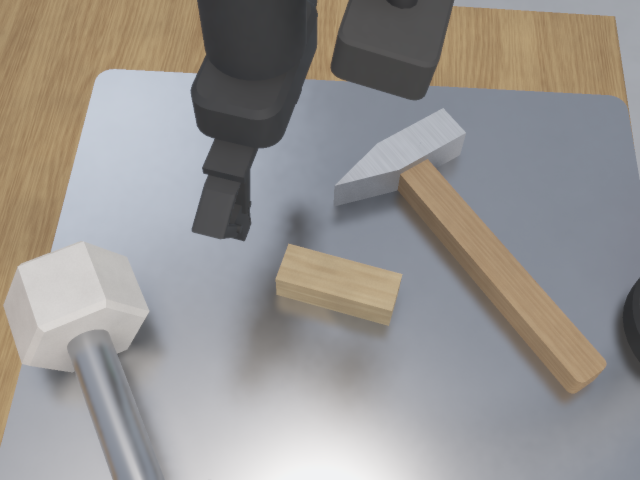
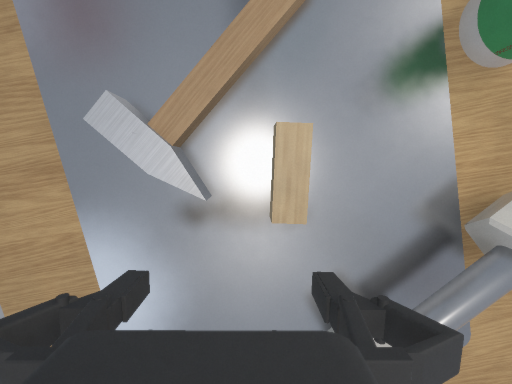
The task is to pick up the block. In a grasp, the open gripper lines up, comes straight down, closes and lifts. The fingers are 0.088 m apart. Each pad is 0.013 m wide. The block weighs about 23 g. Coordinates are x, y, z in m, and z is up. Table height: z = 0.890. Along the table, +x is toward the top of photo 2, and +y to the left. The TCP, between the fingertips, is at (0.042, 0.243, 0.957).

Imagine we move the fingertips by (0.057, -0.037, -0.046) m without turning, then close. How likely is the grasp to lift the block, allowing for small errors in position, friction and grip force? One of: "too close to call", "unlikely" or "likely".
too close to call

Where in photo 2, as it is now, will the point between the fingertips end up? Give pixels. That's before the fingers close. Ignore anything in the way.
(288, 172)

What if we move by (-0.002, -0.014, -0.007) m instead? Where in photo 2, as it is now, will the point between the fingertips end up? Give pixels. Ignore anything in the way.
(256, 278)

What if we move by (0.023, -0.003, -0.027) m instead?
(238, 227)

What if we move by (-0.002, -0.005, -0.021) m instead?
(242, 268)

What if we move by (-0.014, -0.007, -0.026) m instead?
(245, 282)

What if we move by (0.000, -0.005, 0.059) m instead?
(232, 378)

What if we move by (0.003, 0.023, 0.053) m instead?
(145, 355)

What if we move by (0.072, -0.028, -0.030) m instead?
(277, 149)
